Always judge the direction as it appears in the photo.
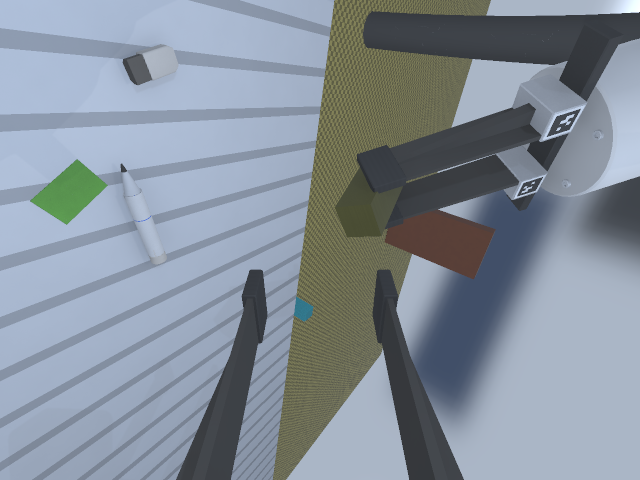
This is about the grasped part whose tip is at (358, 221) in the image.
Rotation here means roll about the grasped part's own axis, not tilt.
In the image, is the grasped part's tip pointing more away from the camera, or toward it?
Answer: Toward
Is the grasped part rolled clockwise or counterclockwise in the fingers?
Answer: Counterclockwise
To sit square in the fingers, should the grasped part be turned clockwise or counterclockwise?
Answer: Clockwise
